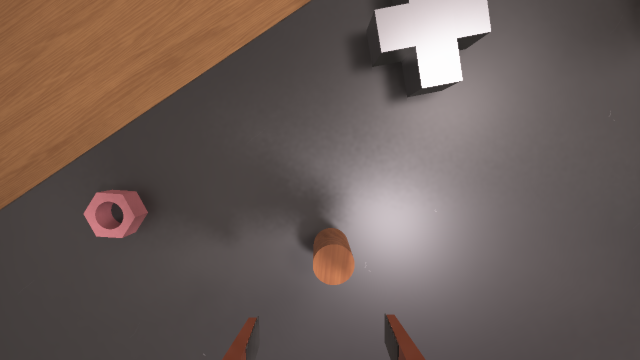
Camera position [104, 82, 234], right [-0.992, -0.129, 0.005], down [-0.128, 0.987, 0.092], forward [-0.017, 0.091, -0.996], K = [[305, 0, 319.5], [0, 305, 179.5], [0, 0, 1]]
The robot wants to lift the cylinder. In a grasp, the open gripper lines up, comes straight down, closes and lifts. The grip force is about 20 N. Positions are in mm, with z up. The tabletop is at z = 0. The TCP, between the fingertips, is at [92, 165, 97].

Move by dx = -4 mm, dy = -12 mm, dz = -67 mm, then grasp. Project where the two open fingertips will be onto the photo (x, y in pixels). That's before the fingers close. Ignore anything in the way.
[285, 257] and [371, 256]

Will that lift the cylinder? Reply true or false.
true

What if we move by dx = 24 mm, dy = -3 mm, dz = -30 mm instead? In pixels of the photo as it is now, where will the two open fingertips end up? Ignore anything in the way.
[227, 288] and [331, 286]

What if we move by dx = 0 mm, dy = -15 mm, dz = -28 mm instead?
[272, 274] and [377, 272]
